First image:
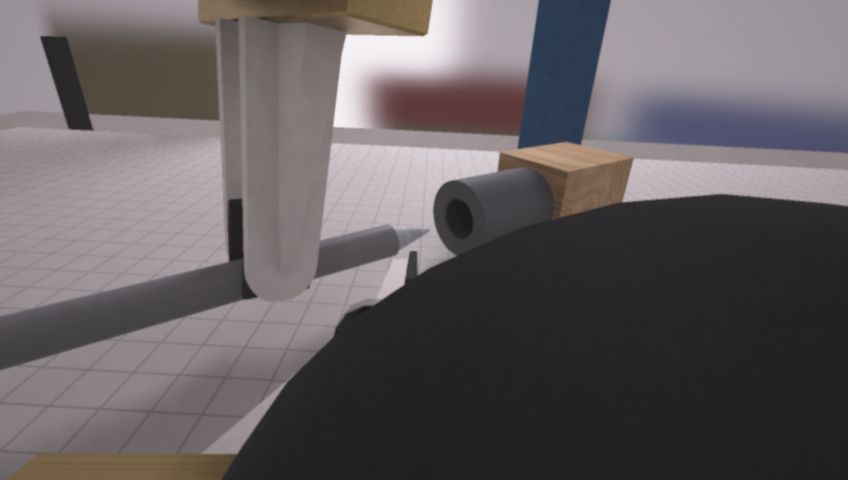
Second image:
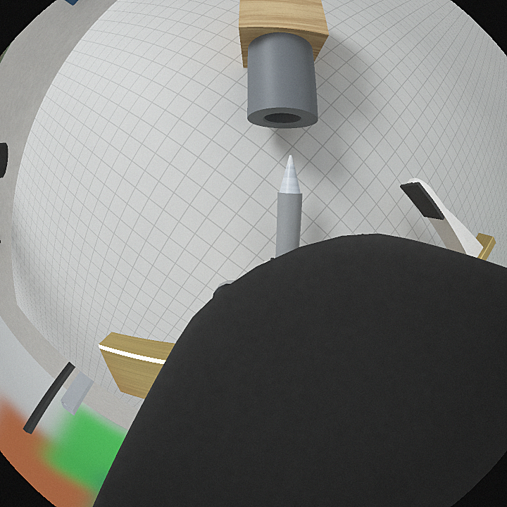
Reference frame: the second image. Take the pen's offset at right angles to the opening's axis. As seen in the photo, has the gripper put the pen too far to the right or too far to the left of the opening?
It has put it too far to the right.
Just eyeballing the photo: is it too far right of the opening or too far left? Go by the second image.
It's too far right.
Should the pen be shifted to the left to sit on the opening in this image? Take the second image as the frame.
Yes
